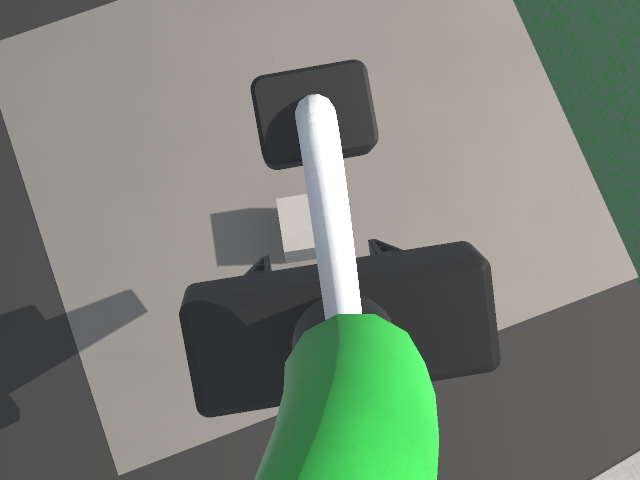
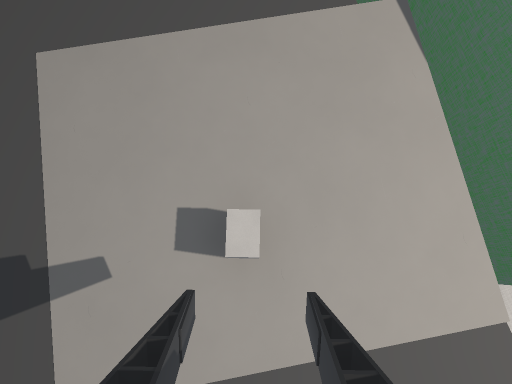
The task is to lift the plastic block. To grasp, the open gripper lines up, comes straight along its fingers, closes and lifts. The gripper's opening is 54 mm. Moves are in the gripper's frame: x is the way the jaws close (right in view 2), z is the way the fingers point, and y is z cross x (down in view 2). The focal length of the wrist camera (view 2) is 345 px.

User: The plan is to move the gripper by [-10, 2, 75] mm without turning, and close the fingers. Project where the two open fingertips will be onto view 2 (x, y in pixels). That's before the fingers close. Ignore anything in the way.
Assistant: [199, 248] and [276, 249]

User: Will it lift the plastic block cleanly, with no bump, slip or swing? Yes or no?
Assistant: No
